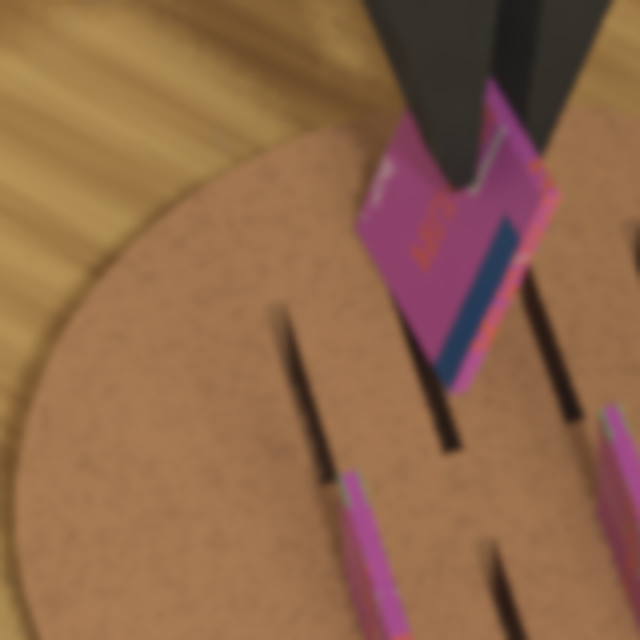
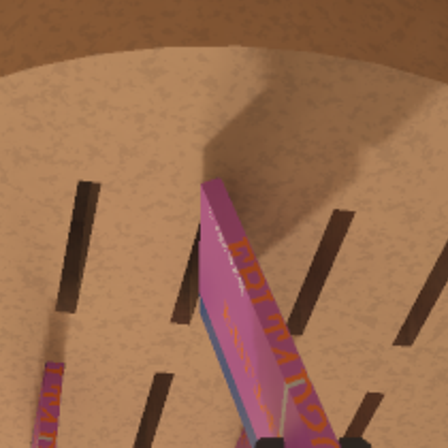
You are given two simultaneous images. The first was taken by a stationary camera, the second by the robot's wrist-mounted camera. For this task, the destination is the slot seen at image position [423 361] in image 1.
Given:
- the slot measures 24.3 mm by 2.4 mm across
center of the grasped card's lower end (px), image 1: [409, 309]
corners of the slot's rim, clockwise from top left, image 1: [383, 276], [404, 271], [465, 450], [442, 455]
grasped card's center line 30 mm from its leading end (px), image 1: [494, 121]
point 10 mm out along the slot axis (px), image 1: [420, 308]
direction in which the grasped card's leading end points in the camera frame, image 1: [-0.39, 0.66, 0.64]
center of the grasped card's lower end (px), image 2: [208, 247]
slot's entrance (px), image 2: [198, 263]
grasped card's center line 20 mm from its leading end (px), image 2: [281, 424]
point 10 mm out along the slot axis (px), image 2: [198, 347]
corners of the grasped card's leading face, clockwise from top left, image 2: [199, 181], [220, 176], [216, 304], [198, 310]
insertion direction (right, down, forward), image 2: [0.00, -0.64, 0.77]
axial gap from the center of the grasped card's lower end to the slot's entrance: 1.9 mm
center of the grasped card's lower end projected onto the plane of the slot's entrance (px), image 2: [208, 232]
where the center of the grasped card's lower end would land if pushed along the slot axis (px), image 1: [410, 319]
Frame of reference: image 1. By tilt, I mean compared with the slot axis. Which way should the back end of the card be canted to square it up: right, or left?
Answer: It should be canted left.
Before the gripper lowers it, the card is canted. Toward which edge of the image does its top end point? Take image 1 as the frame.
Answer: Right
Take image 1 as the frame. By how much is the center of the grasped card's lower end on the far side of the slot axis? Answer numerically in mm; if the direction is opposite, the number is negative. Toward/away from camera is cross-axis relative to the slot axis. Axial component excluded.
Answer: +5.7
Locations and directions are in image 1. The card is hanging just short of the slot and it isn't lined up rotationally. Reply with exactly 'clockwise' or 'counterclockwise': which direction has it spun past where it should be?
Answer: counterclockwise
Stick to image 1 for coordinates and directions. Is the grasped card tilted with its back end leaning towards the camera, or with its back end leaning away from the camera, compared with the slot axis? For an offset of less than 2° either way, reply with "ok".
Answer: away
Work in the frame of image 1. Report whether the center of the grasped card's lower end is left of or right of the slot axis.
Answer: left
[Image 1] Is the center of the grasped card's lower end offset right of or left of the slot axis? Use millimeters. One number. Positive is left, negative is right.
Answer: +1.2
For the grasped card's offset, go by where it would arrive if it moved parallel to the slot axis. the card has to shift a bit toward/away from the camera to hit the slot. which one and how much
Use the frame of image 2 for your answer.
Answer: away, 5.7 mm
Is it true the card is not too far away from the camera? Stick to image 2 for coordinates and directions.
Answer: Yes
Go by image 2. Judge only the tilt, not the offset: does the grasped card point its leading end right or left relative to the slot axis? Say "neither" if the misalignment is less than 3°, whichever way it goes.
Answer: left
